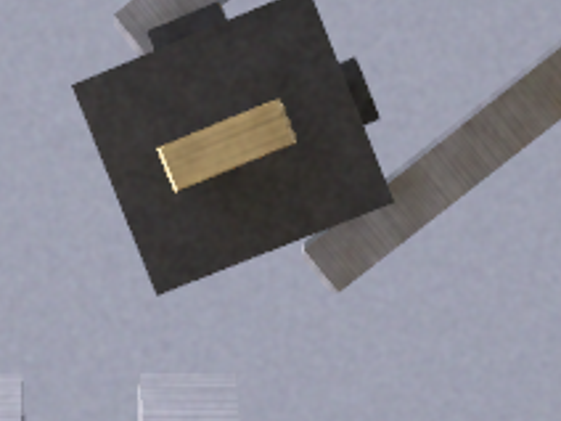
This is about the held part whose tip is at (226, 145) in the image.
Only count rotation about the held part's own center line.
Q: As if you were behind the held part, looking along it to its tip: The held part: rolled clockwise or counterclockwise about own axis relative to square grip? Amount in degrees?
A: 17 deg counterclockwise

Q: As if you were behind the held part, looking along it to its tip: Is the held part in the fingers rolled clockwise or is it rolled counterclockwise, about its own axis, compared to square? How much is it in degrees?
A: 17 deg counterclockwise

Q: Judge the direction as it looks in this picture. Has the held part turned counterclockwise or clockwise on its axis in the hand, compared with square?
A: clockwise

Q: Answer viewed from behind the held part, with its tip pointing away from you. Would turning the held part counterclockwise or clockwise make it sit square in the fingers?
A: clockwise
